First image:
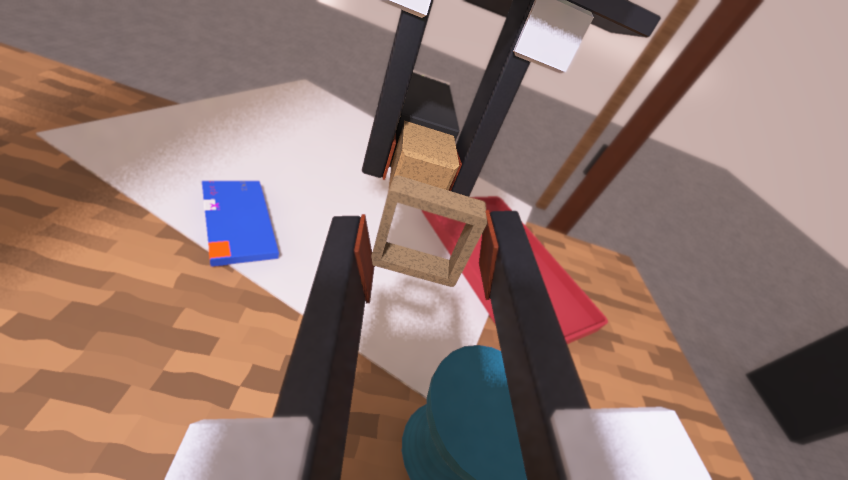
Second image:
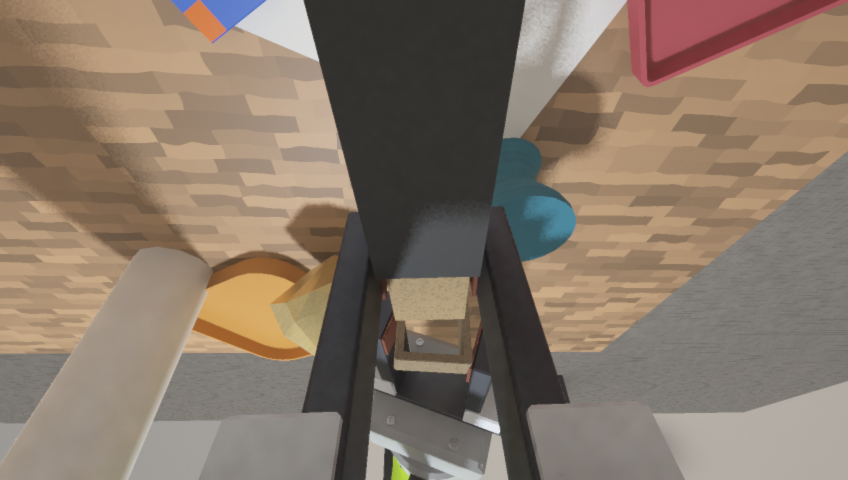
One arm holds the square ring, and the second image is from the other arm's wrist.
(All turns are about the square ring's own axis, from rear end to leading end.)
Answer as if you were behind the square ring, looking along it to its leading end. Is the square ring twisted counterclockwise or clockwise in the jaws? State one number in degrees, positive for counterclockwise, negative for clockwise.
-18
